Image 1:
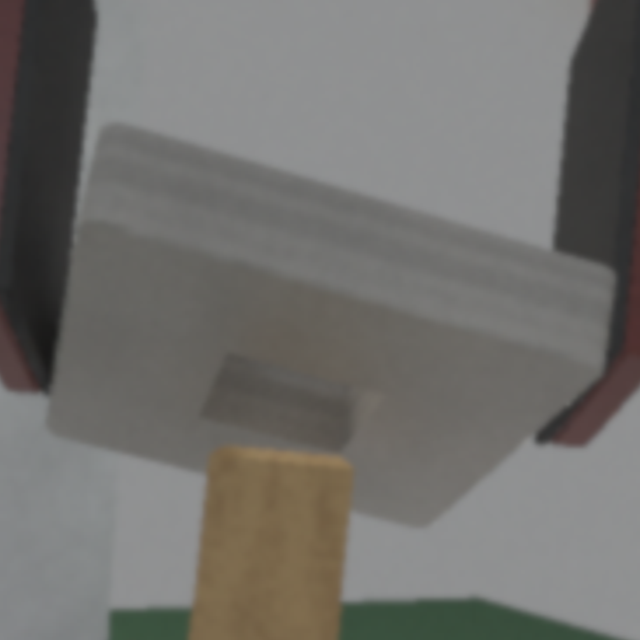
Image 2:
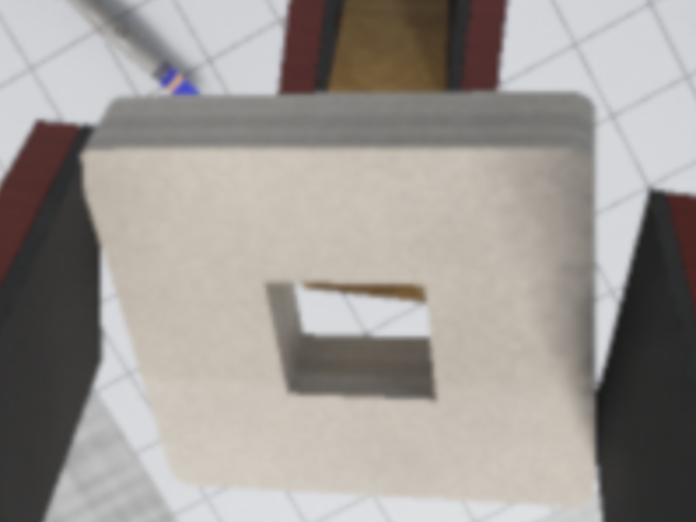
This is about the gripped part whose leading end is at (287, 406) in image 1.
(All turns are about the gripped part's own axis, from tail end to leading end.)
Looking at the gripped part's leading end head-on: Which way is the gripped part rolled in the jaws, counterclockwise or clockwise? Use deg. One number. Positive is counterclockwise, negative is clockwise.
-11
